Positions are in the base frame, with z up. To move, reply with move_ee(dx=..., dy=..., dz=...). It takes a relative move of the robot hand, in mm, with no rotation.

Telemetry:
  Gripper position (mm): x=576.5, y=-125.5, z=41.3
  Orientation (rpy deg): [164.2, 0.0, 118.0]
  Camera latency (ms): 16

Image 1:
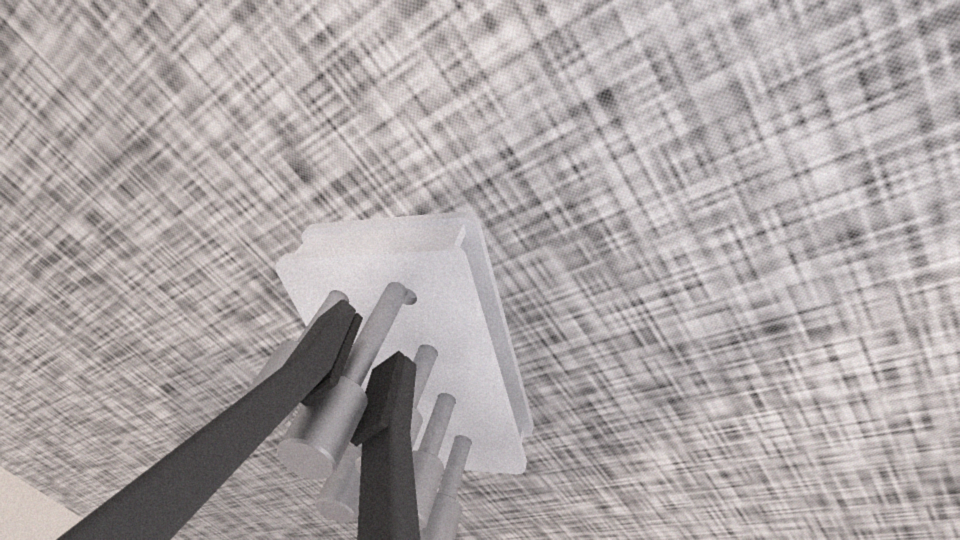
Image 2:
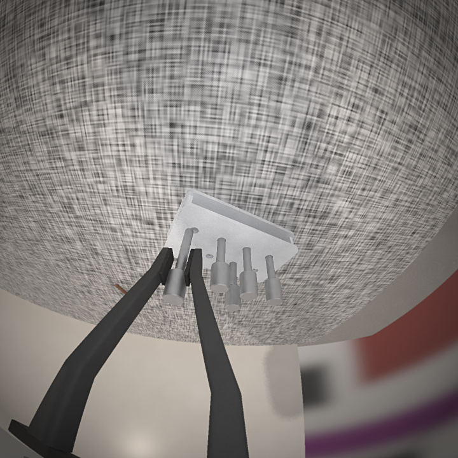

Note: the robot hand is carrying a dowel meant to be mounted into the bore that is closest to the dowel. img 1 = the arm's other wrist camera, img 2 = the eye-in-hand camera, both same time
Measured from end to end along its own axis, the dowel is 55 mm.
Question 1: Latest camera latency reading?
16 ms

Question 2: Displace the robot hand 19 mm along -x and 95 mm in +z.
move_ee(dx=-19.0, dy=0.0, dz=95.0)
